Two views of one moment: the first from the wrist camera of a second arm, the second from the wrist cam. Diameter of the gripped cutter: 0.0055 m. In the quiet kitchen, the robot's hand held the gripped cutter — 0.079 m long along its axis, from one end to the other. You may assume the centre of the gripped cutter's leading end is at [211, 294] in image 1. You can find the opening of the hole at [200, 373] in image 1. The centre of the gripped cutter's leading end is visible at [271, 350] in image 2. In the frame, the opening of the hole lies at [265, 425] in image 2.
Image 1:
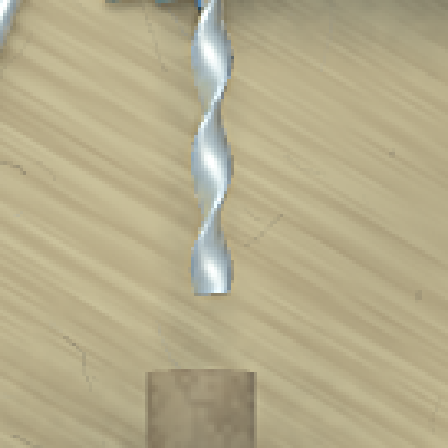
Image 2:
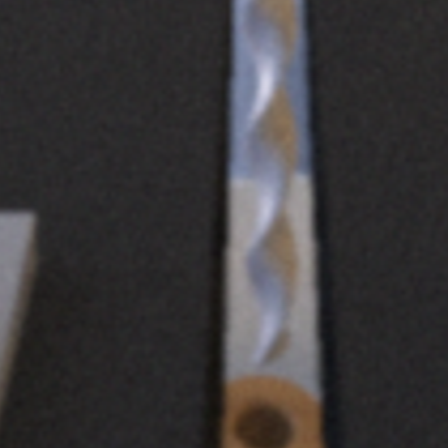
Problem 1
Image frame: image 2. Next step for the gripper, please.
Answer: Tilt the gripped cutter's back end 4.9° right, pivoting on its leading end. Move the gripped cutter 1.3 mm farther from the camera. Then push it straight in.
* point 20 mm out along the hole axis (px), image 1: [200, 220]
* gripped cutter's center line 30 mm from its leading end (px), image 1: [212, 63]
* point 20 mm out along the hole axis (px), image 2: [280, 258]
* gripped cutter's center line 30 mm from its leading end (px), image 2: [269, 88]
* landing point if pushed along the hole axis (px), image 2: [264, 435]
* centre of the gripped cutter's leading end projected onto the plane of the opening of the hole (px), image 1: [211, 373]
